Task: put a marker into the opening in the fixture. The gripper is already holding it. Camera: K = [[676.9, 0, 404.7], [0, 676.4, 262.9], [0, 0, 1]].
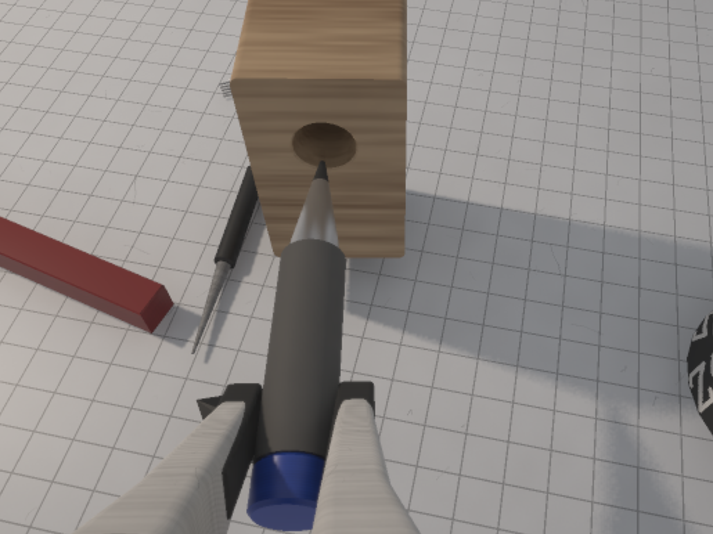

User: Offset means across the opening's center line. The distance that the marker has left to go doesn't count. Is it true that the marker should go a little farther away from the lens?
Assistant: Yes

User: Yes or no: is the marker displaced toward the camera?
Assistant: Yes

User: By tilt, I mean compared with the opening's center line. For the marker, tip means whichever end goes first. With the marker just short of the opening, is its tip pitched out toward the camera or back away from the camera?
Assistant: Back away from the camera
